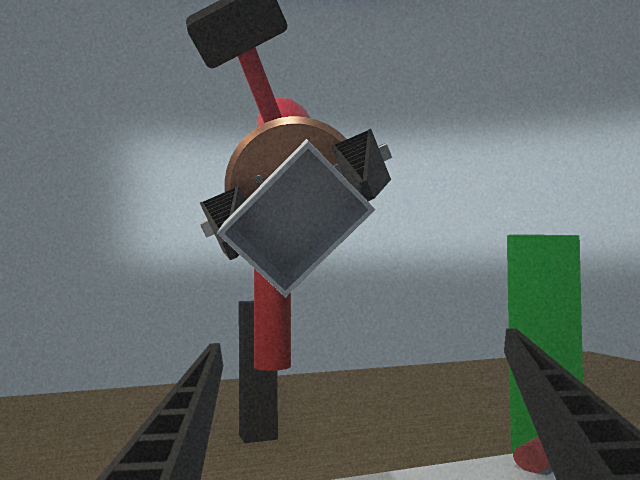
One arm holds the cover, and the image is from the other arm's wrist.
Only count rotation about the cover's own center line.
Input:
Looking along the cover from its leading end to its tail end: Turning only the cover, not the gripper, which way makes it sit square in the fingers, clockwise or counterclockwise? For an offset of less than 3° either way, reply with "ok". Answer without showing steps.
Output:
clockwise
